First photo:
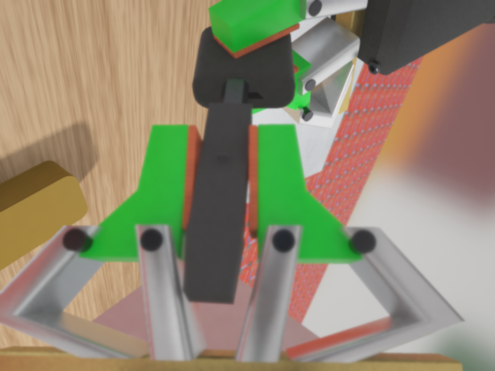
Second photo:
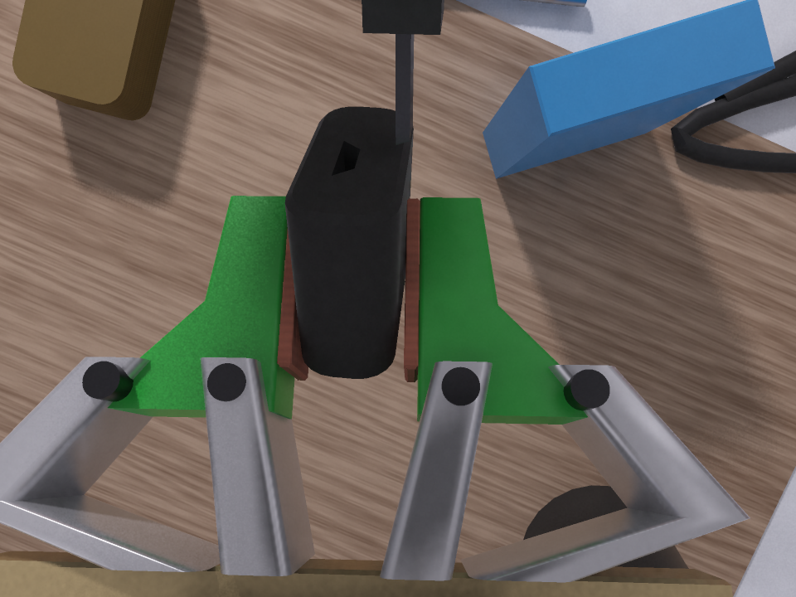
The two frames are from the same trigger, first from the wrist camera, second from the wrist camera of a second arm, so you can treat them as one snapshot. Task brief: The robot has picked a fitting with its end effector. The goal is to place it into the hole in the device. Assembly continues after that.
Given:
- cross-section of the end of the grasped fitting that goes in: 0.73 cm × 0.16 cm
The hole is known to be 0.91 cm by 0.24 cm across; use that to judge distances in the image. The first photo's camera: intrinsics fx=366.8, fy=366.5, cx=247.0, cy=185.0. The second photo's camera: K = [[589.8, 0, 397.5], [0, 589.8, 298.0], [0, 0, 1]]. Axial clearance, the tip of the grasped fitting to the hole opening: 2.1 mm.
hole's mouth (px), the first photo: [249, 95]
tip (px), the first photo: [235, 81]
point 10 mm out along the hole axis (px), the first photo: [248, 119]
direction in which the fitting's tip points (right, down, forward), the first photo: [0.06, -0.82, 0.57]
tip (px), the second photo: [404, 133]
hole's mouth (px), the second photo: [347, 158]
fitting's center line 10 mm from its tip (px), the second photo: [405, 49]
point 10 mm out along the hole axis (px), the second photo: [345, 76]
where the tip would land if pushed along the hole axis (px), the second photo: [404, 149]
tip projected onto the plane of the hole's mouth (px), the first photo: [236, 76]
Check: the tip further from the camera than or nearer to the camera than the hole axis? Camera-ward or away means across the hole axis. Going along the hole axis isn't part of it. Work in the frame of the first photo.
nearer
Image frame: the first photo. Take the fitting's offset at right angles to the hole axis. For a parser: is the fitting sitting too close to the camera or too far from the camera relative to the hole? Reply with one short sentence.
It is too close to the camera.
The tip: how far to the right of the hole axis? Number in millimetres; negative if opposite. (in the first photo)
-3.9
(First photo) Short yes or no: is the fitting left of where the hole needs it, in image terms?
Yes
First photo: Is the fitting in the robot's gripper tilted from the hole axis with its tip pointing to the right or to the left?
right
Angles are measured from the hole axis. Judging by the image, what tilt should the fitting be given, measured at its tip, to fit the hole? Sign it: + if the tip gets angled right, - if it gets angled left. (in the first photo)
-2°
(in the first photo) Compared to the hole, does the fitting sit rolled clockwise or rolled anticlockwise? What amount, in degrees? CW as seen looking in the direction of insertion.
0°
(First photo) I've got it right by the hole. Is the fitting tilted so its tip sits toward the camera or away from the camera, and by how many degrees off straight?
Tip toward the camera, 2°
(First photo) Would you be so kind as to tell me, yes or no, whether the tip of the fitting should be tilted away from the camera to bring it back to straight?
Yes
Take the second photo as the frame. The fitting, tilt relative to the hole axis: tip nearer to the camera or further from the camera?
nearer
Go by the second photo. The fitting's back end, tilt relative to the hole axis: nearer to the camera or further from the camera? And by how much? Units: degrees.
3° further
